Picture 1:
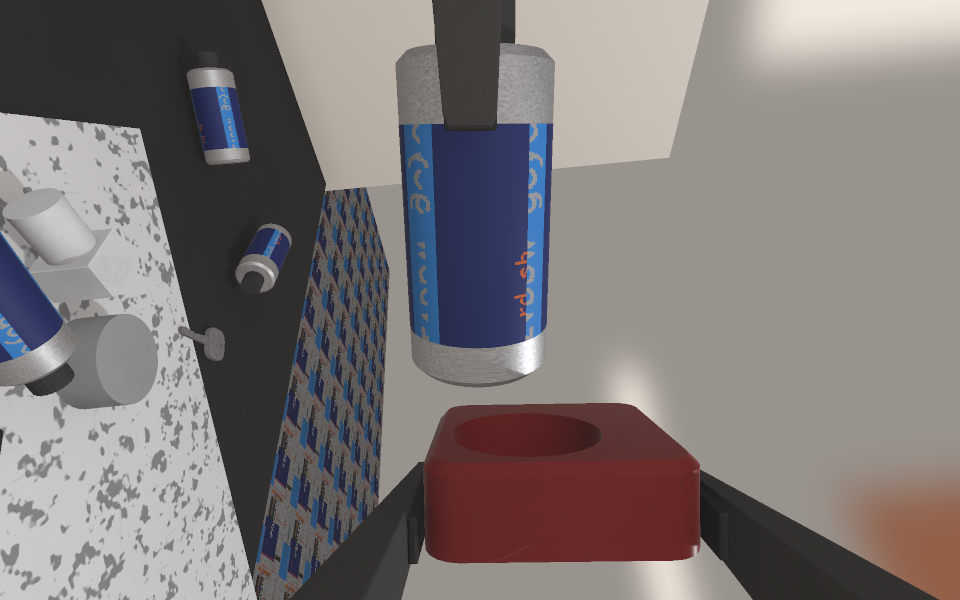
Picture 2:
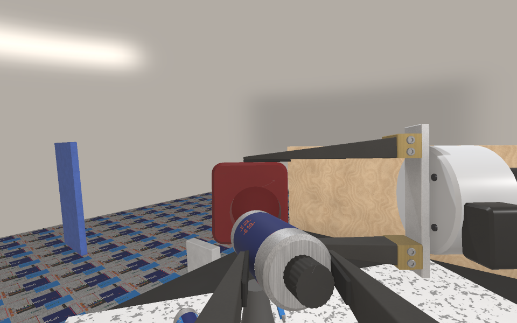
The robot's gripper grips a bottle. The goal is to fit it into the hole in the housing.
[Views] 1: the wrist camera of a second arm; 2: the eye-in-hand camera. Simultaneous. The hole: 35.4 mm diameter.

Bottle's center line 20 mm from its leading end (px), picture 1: (477,278)
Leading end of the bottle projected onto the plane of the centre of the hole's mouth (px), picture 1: (480,431)
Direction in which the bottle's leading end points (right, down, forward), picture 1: [0.01, 0.95, 0.32]
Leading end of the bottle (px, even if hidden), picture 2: (254,234)
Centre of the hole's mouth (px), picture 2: (255,212)
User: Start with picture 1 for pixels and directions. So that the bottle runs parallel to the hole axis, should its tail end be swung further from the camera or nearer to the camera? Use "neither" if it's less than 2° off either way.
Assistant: Further
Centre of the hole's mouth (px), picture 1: (525,431)
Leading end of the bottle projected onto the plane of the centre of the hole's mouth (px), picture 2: (254,227)
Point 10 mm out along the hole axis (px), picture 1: (525,389)
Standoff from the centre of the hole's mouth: 17.2 mm
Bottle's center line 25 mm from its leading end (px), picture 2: (267,245)
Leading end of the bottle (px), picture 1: (478,359)
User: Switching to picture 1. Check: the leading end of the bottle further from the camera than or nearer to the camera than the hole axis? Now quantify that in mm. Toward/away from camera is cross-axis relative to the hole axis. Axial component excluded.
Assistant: 0.4 mm further
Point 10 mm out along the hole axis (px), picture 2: (255,215)
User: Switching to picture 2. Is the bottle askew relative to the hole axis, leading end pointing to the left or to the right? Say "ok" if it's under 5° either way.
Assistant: Left
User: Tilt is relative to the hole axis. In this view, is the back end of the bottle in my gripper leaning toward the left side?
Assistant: No
